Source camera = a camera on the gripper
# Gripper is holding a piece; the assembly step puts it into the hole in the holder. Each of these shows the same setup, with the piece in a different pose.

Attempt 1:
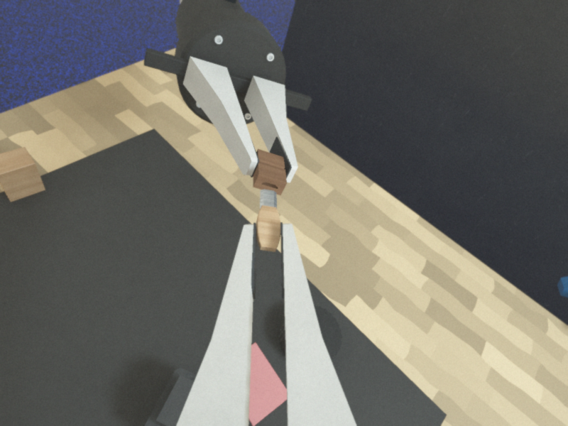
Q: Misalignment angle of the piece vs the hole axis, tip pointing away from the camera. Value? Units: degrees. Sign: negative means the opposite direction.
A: -7
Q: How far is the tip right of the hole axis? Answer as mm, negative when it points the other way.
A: -0.8
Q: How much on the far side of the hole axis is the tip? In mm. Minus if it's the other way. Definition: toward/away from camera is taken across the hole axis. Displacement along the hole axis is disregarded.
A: -4.6
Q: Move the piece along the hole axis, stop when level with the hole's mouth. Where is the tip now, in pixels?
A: (267, 176)
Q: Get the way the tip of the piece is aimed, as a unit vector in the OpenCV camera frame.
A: [-0.02, -0.72, 0.69]

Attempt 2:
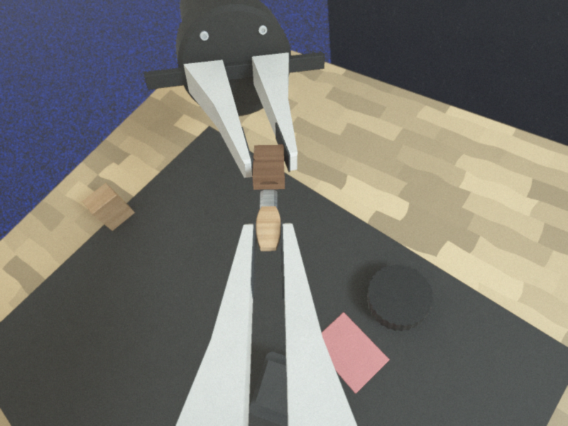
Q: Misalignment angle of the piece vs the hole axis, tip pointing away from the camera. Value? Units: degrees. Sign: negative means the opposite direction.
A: 0
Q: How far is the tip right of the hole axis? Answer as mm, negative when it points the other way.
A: 0.0
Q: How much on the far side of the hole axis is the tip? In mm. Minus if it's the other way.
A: 0.0
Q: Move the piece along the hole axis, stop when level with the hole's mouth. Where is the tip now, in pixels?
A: (268, 182)
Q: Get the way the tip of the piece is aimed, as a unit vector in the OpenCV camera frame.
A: [-0.02, -0.72, 0.69]

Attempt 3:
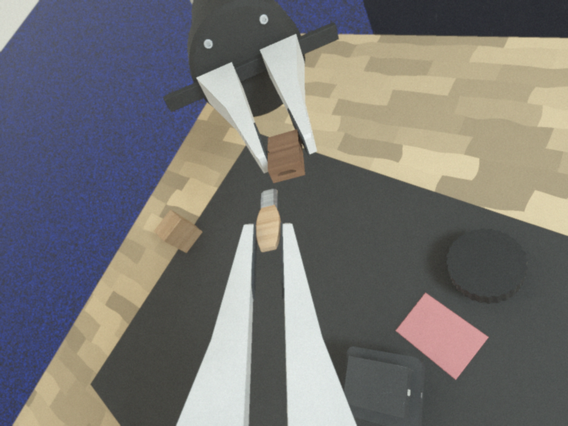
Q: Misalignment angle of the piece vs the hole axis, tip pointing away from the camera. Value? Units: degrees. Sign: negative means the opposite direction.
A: 0
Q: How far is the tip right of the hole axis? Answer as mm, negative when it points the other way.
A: -7.3
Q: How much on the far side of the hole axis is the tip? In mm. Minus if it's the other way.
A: 9.6
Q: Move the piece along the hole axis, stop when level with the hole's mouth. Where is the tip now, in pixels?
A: (268, 190)
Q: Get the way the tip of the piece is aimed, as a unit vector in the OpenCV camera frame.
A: [-0.02, -0.72, 0.69]

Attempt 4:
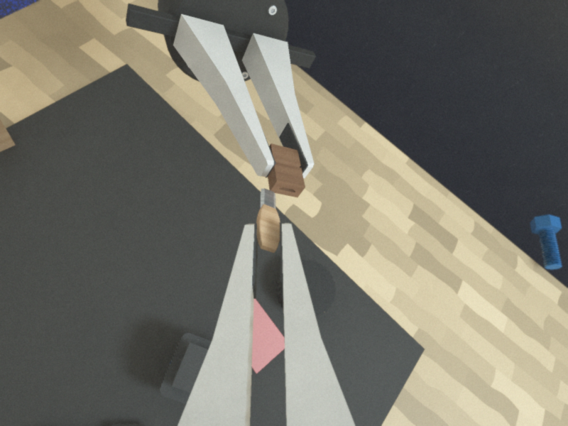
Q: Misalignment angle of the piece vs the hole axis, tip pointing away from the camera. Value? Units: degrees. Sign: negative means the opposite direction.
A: 8
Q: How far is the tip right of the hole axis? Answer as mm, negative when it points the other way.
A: -7.9
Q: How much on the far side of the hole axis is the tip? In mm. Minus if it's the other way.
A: -2.1
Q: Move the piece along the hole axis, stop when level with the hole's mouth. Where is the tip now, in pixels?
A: (268, 189)
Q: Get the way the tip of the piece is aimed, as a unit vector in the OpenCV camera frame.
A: [-0.02, -0.72, 0.69]

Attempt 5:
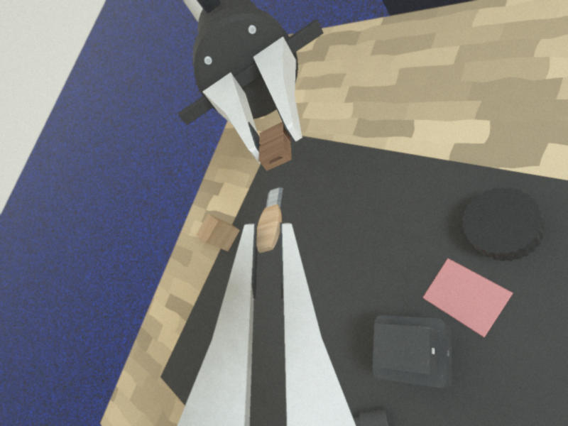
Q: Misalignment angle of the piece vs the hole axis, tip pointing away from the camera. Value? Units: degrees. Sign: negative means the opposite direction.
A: -2
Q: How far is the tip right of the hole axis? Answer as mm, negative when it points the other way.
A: 0.0
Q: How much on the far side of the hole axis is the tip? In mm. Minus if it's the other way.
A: -2.5
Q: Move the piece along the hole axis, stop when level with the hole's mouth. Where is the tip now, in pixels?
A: (274, 155)
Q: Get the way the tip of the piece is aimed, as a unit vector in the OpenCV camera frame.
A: [0.10, -0.74, 0.66]

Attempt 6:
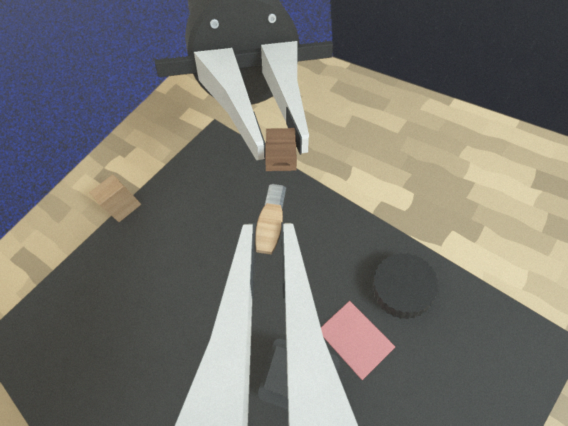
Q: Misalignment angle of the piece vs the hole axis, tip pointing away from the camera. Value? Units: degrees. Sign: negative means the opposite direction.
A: -10
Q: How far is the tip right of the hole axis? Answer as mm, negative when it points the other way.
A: -1.6
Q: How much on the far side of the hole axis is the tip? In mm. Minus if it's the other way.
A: 0.0
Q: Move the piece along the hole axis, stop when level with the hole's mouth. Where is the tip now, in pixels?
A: (277, 164)
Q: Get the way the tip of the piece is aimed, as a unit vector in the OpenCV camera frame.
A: [0.15, -0.82, 0.55]

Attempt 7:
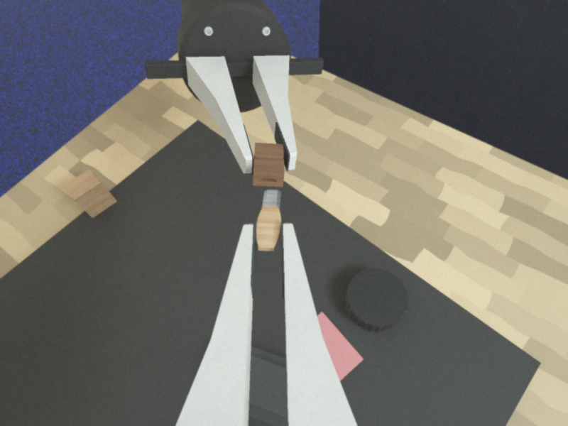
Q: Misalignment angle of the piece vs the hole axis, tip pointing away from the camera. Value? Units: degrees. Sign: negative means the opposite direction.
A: 0
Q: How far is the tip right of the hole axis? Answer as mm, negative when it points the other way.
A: 1.8
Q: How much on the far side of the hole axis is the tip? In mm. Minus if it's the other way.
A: -2.9
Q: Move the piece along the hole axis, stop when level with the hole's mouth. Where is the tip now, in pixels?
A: (272, 175)
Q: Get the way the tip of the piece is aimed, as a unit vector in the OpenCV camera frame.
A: [0.06, -0.72, 0.69]

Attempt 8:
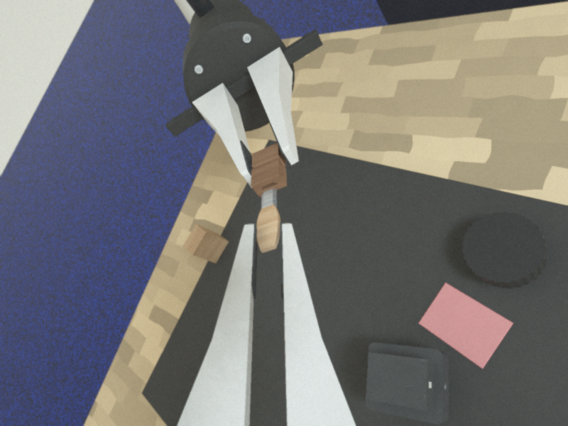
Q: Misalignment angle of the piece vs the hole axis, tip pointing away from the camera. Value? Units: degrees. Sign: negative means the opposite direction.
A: 0
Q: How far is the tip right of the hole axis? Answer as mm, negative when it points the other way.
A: 0.0
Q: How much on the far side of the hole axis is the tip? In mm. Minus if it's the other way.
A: 0.0
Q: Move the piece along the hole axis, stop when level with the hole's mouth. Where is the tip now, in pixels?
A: (268, 185)
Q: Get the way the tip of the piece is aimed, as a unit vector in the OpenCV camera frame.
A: [-0.02, -0.72, 0.69]
